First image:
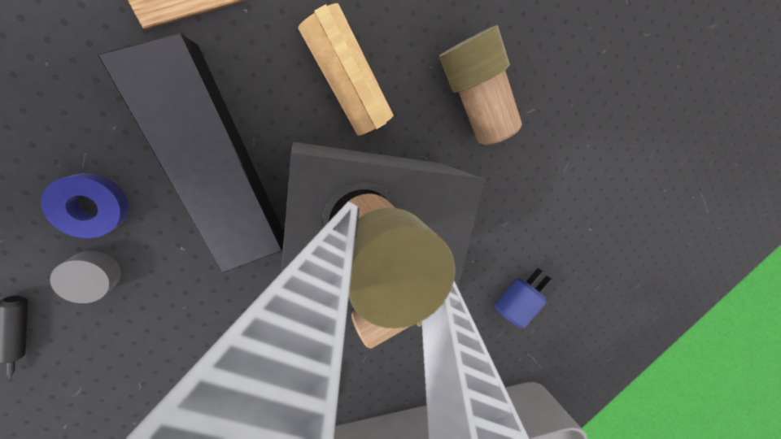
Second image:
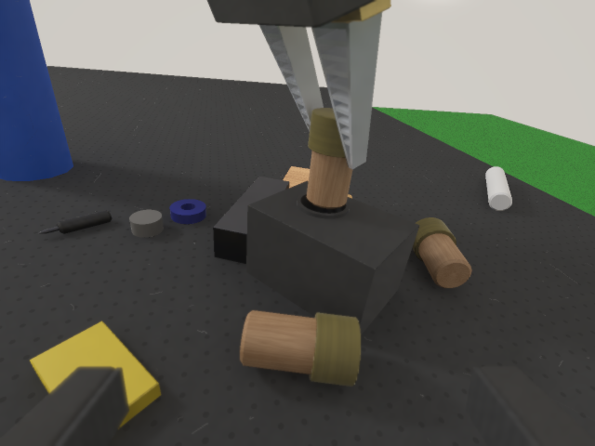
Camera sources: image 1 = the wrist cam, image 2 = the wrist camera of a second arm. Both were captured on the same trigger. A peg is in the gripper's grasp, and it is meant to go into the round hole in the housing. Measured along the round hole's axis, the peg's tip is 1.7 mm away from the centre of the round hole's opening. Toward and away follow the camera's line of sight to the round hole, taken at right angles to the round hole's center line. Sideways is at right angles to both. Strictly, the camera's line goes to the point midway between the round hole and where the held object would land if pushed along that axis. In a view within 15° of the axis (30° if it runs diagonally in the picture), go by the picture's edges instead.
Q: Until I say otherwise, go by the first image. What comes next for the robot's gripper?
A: Shift the peg 1.7 mm to the left. Then guide it straight in.
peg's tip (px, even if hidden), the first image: (366, 222)
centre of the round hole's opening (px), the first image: (362, 222)
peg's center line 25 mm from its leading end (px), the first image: (378, 240)
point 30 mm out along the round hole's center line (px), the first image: (376, 246)
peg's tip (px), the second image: (326, 200)
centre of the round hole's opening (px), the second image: (323, 202)
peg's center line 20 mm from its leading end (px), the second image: (330, 174)
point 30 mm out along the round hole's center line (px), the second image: (329, 161)
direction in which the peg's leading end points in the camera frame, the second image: [-0.10, 0.86, 0.50]
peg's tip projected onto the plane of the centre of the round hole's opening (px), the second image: (325, 202)
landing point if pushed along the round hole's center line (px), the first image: (366, 220)
